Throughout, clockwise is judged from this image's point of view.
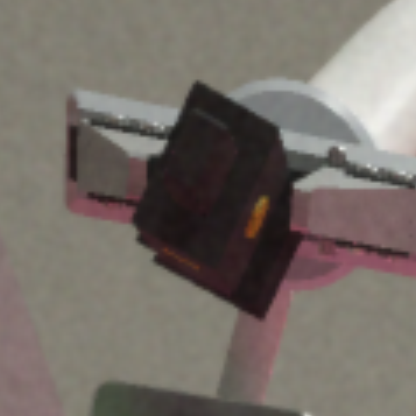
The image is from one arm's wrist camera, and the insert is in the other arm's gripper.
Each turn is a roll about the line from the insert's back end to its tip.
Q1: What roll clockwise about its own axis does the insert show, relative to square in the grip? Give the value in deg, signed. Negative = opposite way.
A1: 19
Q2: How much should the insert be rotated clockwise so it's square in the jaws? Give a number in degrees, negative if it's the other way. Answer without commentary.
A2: -19
